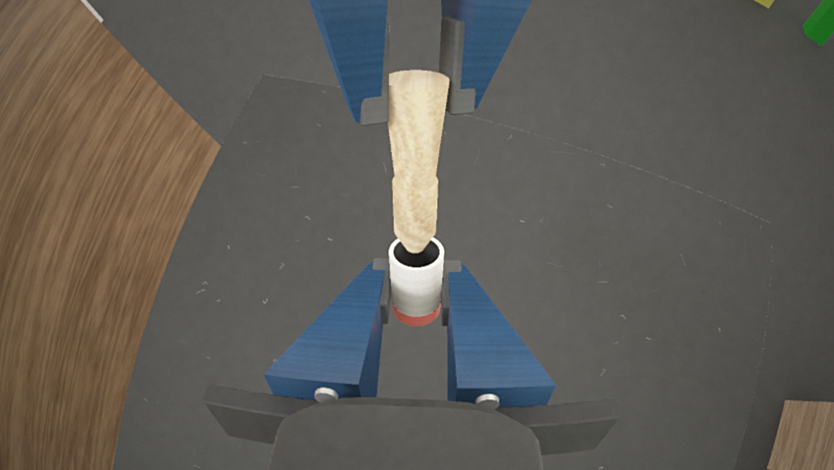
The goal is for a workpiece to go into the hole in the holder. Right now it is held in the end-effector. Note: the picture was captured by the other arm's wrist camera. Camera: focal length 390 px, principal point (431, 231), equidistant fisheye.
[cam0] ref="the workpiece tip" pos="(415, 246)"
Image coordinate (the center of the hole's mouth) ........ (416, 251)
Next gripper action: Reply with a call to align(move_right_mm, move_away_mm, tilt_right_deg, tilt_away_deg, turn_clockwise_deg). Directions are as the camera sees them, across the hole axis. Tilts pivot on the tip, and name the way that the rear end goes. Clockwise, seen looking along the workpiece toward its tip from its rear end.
align(0.5, 0.2, 0, 0, 0)
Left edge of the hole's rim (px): (393, 251)
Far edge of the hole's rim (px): (416, 236)
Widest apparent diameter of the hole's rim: 45 px
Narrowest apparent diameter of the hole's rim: 30 px
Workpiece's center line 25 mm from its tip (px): (415, 180)
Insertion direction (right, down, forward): [-0.03, 0.78, 0.63]
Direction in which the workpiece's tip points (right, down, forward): [-0.03, 0.78, 0.63]
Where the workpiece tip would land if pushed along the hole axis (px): (415, 251)
